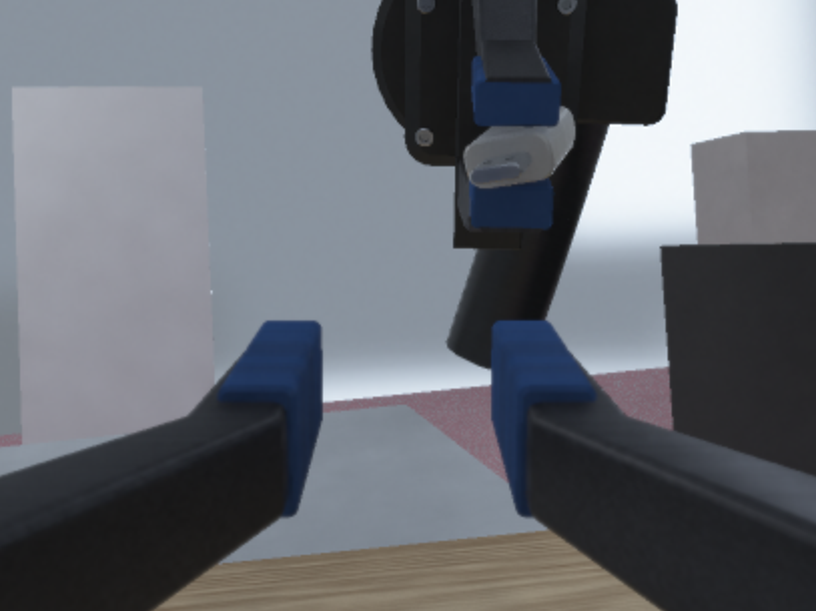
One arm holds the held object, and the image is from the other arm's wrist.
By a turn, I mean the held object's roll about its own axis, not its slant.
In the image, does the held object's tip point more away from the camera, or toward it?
Toward

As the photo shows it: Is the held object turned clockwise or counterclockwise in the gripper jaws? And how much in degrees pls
Counterclockwise, 16 deg
